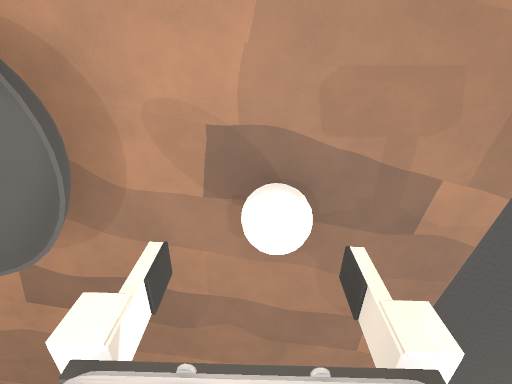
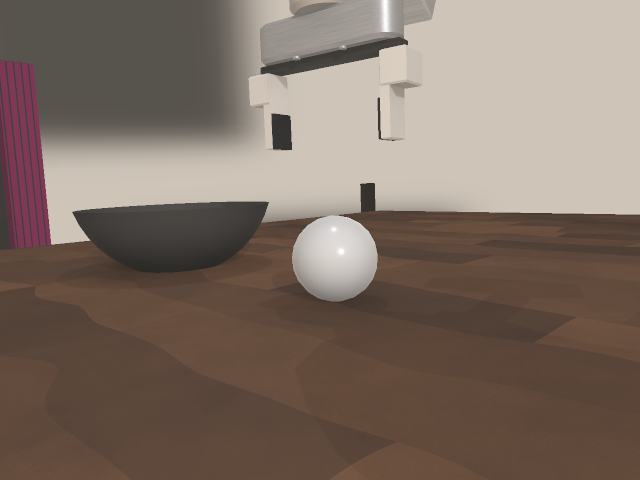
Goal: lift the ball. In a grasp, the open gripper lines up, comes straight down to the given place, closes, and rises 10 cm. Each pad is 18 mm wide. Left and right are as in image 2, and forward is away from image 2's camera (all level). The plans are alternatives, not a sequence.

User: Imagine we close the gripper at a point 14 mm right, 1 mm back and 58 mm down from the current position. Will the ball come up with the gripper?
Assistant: No

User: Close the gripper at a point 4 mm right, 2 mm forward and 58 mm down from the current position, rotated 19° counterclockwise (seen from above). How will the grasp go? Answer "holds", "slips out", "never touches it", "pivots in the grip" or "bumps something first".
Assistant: slips out

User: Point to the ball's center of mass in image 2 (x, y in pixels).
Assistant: (334, 258)
